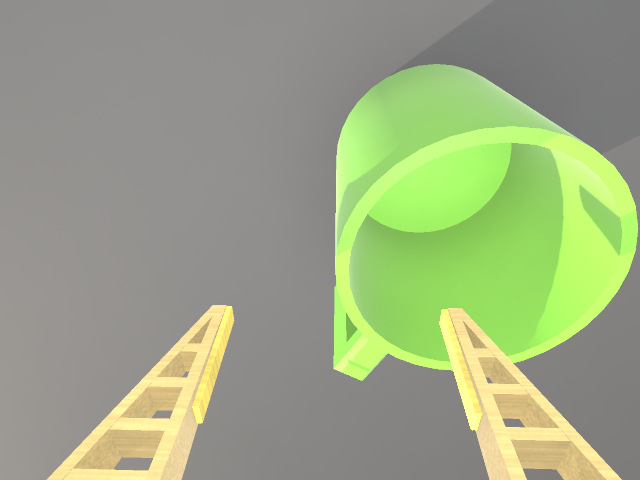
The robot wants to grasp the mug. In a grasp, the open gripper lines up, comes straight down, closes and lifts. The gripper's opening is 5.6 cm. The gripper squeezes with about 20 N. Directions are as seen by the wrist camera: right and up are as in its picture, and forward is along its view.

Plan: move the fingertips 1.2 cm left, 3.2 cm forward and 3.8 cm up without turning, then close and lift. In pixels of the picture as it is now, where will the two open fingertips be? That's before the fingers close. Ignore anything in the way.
(217, 186) and (378, 187)

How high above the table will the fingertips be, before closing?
3.7 cm

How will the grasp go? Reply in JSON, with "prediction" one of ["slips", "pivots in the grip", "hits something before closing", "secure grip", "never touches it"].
{"prediction": "secure grip"}
